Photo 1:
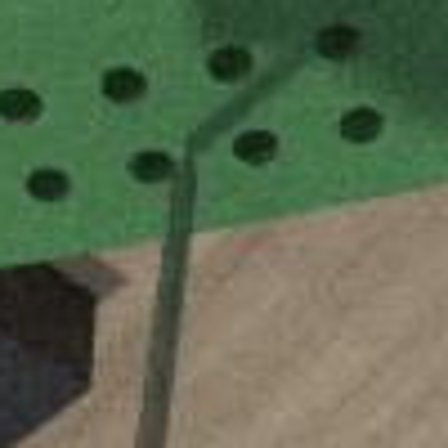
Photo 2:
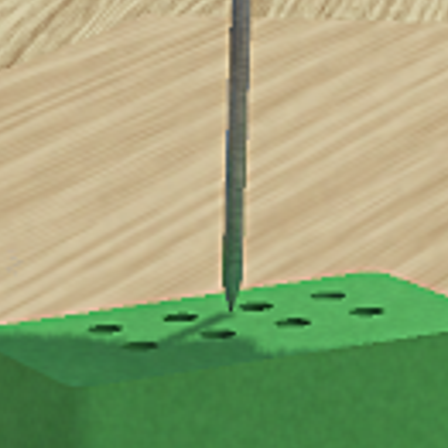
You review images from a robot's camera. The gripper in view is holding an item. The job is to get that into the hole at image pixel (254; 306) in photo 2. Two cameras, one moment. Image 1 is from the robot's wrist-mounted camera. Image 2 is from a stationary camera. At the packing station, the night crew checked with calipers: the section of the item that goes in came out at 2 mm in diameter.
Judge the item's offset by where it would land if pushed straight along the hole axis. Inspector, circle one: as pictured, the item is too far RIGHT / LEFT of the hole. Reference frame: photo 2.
Left
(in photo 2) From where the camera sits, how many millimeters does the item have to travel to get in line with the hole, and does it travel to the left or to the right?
2.4 mm, to the right
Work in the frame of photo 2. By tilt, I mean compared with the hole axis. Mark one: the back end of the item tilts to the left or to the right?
right
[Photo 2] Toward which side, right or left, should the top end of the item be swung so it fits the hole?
left
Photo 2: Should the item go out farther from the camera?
Yes
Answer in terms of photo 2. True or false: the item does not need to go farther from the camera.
False
